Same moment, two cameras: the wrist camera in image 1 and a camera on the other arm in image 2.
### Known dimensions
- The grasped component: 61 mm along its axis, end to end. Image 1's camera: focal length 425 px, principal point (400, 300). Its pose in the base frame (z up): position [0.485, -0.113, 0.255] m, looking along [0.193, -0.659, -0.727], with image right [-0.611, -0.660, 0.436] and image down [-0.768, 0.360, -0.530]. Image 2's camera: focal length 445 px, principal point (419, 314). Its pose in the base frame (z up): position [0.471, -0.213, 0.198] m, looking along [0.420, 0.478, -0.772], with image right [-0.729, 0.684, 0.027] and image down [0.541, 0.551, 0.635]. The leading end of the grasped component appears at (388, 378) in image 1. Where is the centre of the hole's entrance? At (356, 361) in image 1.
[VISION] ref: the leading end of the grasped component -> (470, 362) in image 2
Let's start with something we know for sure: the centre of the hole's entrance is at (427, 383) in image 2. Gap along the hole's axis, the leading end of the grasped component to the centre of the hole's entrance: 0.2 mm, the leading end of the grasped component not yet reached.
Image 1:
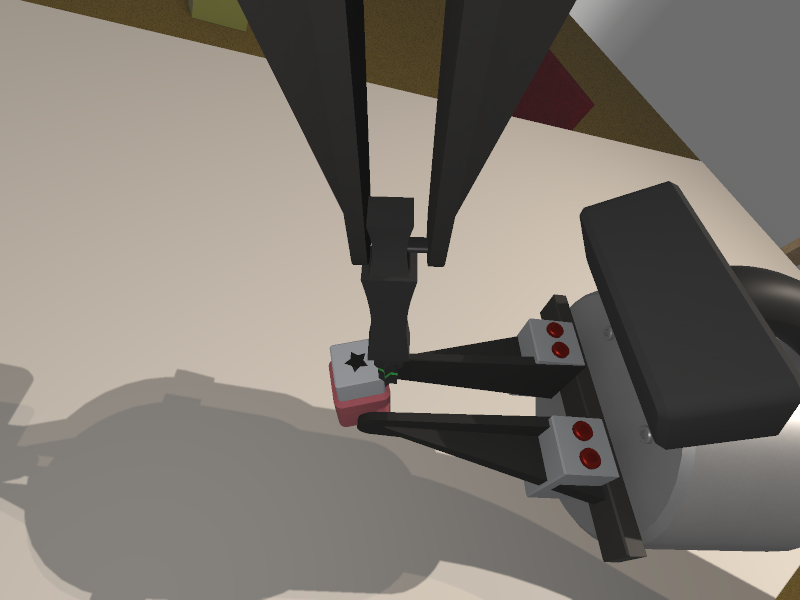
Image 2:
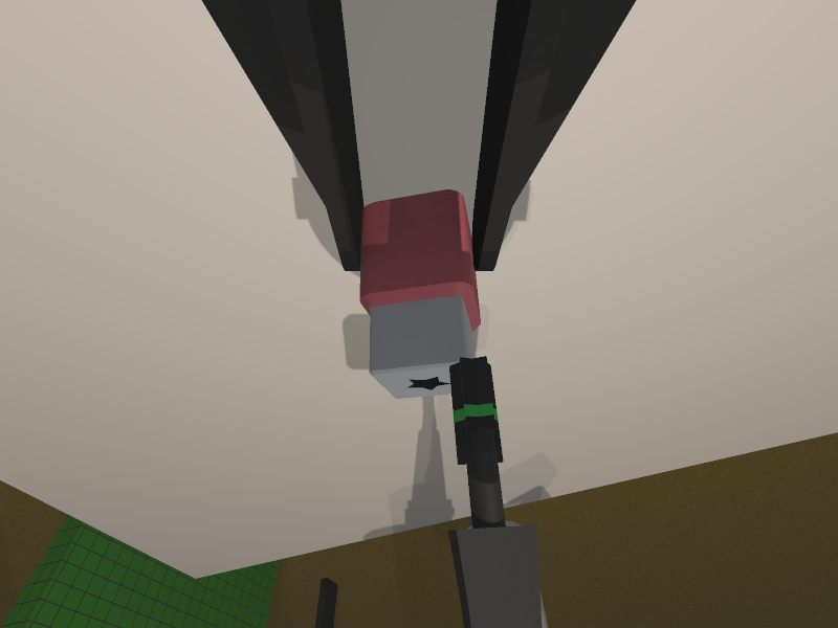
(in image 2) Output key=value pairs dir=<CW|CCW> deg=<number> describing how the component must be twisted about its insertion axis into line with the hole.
dir=CCW deg=13
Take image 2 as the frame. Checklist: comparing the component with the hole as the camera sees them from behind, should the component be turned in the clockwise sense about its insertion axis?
No
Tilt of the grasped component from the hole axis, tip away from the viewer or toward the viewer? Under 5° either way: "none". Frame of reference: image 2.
none
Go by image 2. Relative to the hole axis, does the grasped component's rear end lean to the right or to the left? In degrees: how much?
1° right
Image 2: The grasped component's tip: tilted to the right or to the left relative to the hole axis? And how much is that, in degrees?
1° left
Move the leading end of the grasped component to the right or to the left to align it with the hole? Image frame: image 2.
left
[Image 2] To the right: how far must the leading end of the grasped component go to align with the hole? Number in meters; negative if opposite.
-0.006
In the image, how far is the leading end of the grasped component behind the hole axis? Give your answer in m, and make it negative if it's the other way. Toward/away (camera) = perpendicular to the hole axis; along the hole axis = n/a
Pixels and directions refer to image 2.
-0.008
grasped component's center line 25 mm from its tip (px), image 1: (389, 331)
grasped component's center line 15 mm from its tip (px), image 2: (485, 492)
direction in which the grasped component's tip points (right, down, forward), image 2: [-0.05, -0.90, 0.44]
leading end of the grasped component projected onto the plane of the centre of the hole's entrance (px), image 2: (470, 361)
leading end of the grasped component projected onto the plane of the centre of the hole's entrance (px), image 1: (388, 378)
